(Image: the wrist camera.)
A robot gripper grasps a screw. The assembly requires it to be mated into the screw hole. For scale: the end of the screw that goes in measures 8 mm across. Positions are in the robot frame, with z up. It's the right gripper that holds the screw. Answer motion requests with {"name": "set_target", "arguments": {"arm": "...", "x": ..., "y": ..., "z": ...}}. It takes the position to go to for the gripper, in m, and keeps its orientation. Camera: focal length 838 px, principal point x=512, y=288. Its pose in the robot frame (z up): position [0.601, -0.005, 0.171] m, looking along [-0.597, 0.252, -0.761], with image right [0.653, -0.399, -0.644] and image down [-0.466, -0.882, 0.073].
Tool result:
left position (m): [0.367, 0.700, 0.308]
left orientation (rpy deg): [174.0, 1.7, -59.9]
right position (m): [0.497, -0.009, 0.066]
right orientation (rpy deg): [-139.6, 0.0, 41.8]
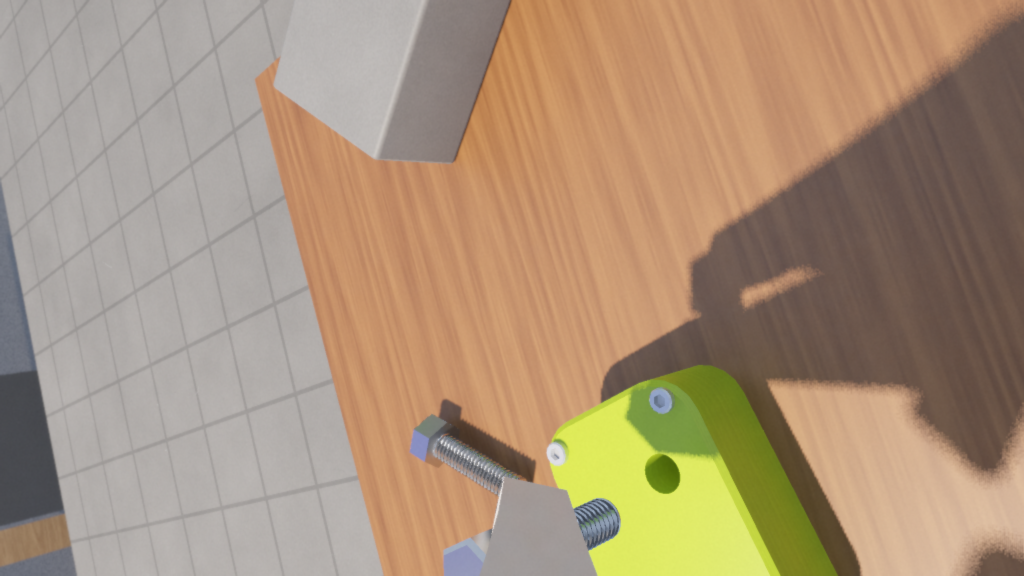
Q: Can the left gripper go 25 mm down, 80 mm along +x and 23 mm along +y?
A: {"name": "set_target", "arguments": {"arm": "left", "x": 0.447, "y": 0.723, "z": 0.283}}

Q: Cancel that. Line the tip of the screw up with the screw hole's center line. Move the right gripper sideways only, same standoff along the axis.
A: {"name": "set_target", "arguments": {"arm": "right", "x": 0.498, "y": -0.006, "z": 0.066}}
